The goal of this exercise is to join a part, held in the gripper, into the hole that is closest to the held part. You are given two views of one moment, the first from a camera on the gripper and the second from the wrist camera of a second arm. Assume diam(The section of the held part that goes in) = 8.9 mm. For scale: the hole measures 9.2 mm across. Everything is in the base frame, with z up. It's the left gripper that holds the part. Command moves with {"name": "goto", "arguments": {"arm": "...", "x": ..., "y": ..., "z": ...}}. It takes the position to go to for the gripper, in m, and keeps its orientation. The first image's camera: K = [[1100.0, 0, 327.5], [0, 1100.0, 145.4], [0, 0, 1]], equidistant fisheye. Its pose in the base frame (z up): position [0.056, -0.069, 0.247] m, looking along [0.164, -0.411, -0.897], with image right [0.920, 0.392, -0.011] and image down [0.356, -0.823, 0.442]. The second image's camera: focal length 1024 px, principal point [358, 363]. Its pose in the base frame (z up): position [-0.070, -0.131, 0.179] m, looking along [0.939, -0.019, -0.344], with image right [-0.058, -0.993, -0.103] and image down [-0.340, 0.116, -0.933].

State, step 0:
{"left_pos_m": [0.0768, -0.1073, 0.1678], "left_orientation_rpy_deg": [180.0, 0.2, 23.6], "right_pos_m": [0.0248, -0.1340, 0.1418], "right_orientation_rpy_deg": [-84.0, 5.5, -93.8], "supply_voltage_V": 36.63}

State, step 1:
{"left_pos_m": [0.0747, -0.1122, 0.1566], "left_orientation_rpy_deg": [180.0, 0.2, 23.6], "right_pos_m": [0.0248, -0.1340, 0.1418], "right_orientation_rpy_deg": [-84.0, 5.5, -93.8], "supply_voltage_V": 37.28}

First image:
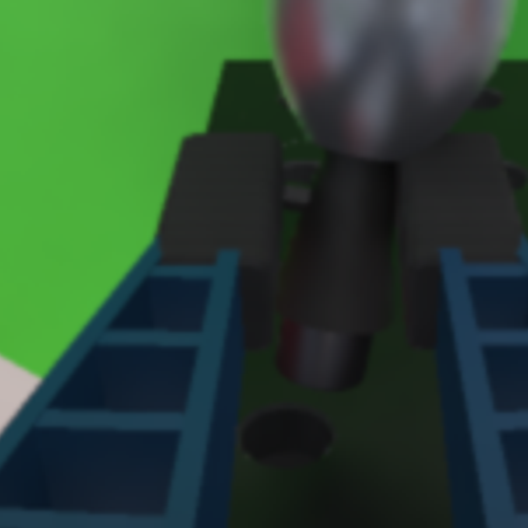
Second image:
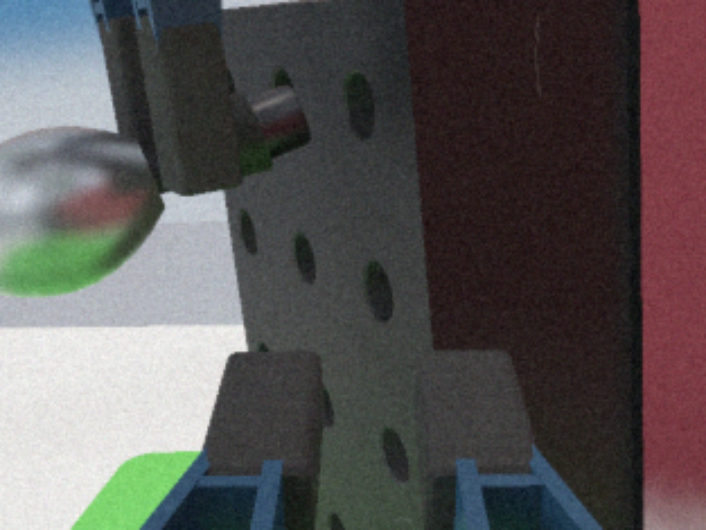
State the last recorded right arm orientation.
[-84.0, 5.5, -93.8]
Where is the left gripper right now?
[0.0747, -0.1122, 0.1566]
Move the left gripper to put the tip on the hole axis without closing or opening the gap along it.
{"name": "goto", "arguments": {"arm": "left", "x": 0.0716, "y": -0.1136, "z": 0.1568}}
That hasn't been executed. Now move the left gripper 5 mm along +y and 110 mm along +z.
{"name": "goto", "arguments": {"arm": "left", "x": 0.0747, "y": -0.1072, "z": 0.2666}}
